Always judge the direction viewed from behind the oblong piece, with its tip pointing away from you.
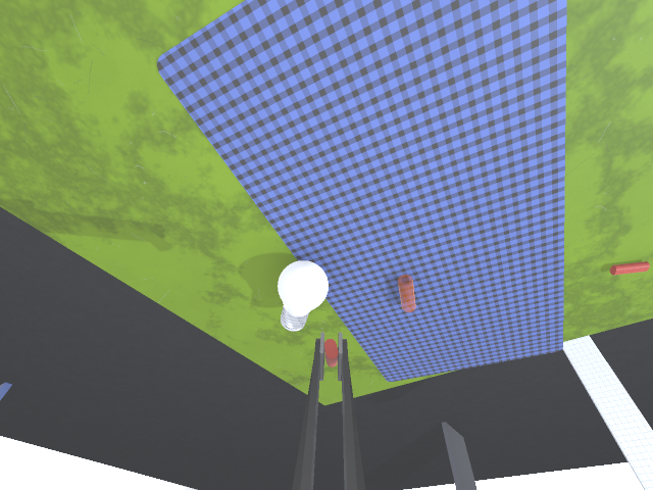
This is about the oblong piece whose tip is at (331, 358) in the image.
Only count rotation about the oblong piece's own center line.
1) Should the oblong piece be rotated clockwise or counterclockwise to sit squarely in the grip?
clockwise
